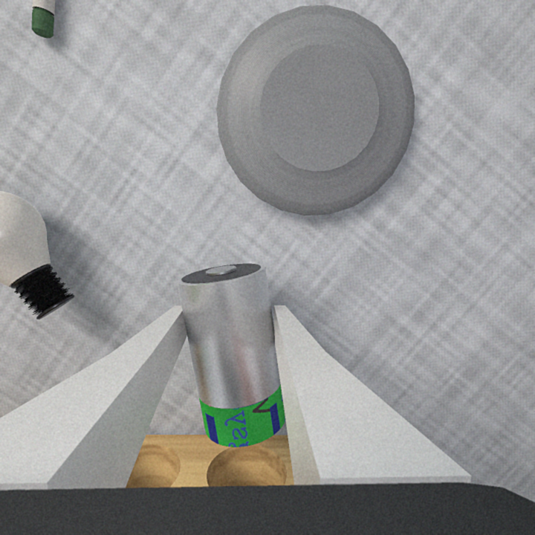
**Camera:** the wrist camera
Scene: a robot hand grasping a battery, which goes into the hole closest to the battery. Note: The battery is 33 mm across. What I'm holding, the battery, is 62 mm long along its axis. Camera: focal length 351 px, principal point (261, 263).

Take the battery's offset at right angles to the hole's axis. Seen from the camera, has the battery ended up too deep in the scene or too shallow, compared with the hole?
Too shallow
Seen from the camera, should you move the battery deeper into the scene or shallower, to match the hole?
Deeper
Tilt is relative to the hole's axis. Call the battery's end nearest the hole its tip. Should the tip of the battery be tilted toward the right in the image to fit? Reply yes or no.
no
